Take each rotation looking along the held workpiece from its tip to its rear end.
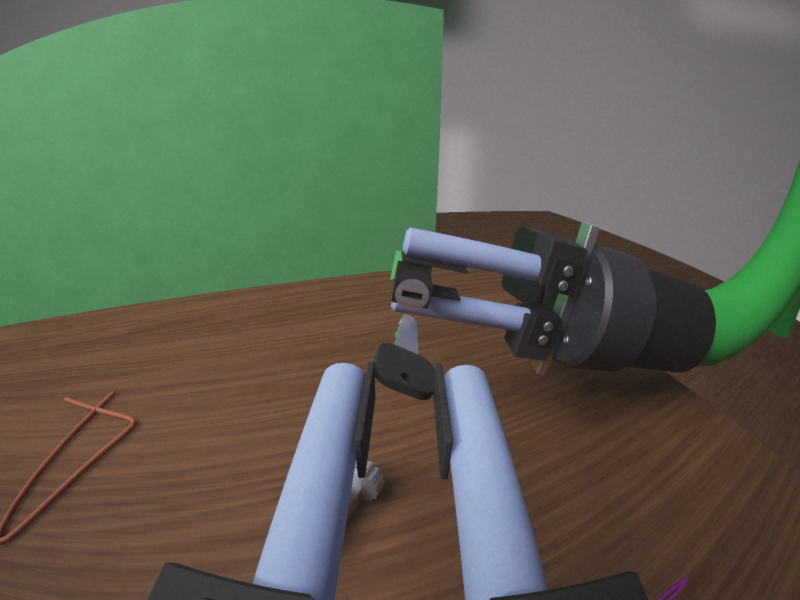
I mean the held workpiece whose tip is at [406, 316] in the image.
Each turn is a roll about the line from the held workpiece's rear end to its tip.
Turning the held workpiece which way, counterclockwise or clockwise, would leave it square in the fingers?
clockwise
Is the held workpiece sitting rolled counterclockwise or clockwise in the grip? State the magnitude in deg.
counterclockwise, 25°
